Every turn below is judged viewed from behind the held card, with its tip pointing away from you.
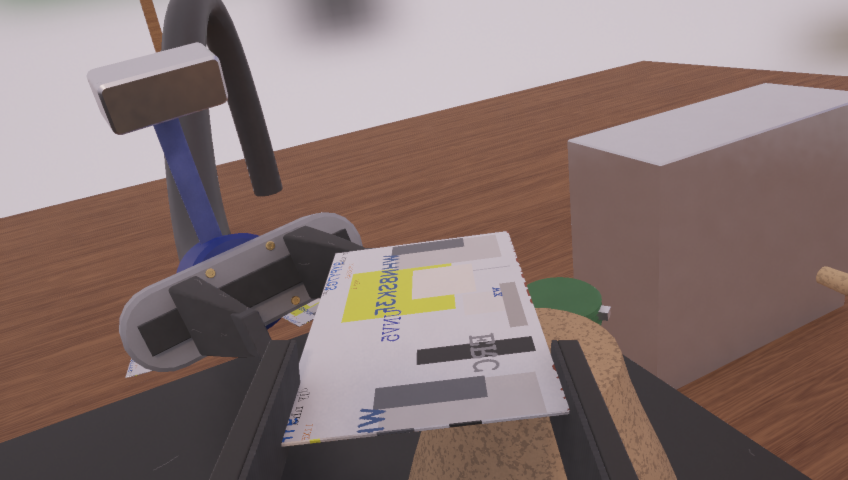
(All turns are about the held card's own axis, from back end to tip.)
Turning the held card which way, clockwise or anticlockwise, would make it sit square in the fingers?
clockwise
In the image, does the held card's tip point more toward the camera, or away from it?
away
